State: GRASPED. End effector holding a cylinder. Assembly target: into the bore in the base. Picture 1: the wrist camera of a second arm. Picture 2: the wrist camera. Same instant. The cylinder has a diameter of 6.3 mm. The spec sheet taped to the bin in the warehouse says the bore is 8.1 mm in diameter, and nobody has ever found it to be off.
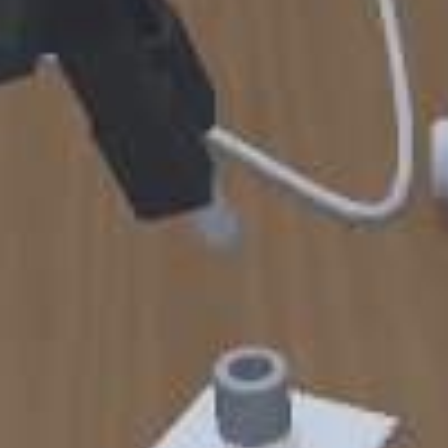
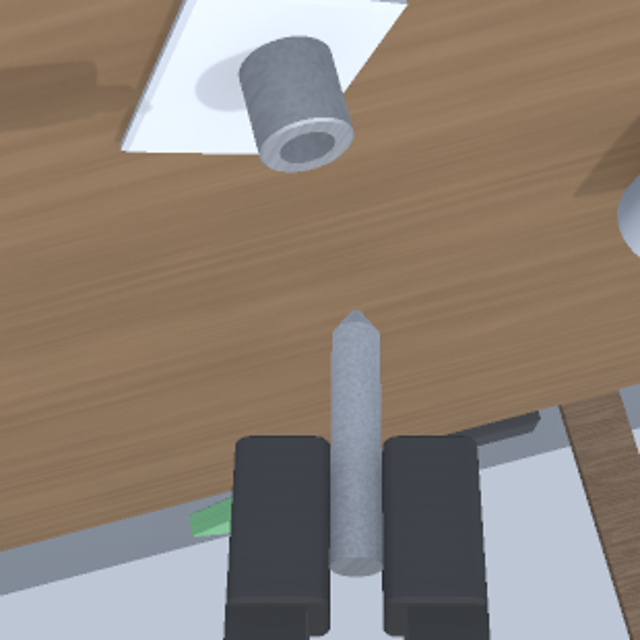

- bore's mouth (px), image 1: x=250, y=368
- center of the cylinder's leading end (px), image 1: x=227, y=244
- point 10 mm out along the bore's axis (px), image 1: x=247, y=322
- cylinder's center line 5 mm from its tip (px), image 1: x=217, y=225
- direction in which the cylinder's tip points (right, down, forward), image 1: [0.30, 0.71, 0.64]
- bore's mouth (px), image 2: x=307, y=147
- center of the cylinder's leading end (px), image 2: x=355, y=312
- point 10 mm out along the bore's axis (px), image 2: x=324, y=212
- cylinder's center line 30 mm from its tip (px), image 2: x=356, y=518
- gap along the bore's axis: 2.6 cm
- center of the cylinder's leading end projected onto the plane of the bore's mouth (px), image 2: x=308, y=137
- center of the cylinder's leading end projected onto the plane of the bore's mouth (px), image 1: x=235, y=367
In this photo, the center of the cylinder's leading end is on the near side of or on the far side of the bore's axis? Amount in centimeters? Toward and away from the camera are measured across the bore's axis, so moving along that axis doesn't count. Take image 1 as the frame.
0.0 cm
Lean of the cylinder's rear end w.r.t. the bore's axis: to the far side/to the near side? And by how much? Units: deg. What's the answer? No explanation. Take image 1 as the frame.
near side, 14°
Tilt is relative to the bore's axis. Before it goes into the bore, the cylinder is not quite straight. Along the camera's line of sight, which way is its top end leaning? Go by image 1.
Toward the camera
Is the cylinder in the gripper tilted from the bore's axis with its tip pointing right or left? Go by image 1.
right
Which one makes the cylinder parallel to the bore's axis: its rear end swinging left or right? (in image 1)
right
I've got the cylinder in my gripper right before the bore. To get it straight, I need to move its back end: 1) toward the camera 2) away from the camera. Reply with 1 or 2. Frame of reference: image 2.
2
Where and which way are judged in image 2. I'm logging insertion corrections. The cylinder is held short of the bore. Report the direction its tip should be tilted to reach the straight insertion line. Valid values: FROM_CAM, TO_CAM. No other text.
TO_CAM
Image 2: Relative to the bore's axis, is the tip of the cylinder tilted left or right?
right
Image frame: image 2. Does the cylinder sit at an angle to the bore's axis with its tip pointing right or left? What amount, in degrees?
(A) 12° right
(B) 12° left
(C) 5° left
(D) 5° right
A
